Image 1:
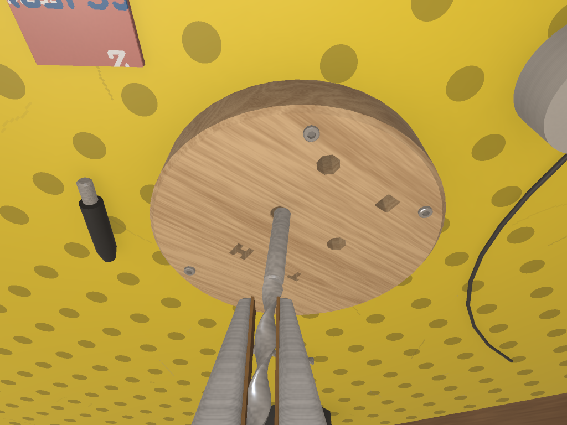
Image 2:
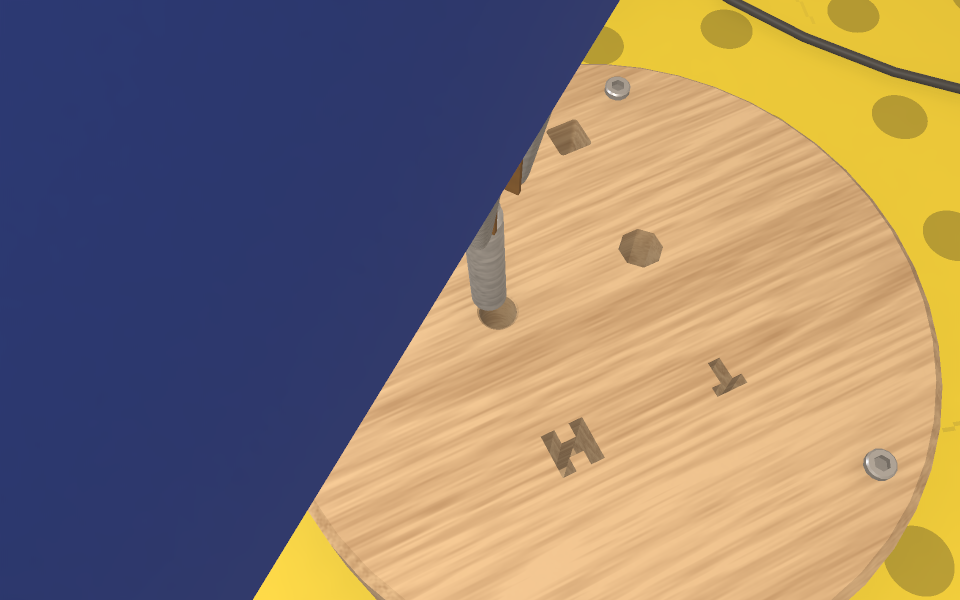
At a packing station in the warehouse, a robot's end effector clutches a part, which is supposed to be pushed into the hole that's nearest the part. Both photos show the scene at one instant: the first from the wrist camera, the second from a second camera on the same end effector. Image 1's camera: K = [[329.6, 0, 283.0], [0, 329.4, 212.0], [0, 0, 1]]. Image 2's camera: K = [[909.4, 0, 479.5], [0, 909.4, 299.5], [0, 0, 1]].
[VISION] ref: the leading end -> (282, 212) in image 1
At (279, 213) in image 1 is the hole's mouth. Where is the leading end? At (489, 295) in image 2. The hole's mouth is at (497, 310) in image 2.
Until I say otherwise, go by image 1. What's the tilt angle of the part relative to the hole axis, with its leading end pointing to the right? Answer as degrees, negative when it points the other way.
4.9
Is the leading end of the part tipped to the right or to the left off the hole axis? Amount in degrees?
Right, 4.9 deg
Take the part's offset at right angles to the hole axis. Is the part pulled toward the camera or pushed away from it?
pulled
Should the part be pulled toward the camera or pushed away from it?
pushed
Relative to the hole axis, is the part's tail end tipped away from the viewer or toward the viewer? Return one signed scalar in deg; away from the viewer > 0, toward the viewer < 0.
0.5
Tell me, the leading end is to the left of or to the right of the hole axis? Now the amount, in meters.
Right, 0.0010 m
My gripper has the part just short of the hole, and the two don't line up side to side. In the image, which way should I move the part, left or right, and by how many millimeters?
Left, 1.0 mm
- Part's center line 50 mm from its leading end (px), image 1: (263, 357)
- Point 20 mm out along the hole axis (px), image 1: (279, 257)
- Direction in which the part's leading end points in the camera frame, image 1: [0.09, -0.68, 0.72]
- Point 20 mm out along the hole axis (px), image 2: (499, 250)
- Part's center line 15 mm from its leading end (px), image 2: (485, 257)
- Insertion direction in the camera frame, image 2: [0.01, 0.45, 0.89]
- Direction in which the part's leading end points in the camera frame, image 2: [0.04, 0.37, 0.93]
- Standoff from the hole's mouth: 0.0017 m
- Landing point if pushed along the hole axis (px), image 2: (489, 300)
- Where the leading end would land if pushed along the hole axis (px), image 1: (282, 209)
